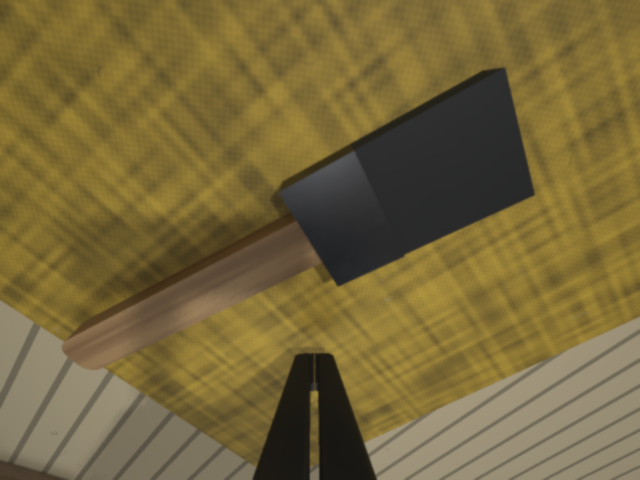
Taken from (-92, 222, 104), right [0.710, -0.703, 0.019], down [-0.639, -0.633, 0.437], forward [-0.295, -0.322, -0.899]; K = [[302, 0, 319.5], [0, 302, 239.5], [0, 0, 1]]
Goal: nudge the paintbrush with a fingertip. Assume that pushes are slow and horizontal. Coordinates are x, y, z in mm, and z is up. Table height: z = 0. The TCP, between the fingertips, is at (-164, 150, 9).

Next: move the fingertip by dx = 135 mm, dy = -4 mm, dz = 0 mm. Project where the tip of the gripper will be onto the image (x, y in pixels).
(636, 128)

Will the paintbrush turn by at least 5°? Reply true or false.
false

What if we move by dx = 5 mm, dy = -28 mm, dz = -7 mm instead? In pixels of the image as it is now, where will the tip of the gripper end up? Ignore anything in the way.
(363, 369)

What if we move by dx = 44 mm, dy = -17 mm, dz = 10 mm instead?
(429, 338)

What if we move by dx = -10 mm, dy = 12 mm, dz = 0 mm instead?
(277, 353)

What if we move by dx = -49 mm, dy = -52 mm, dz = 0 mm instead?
(318, 454)
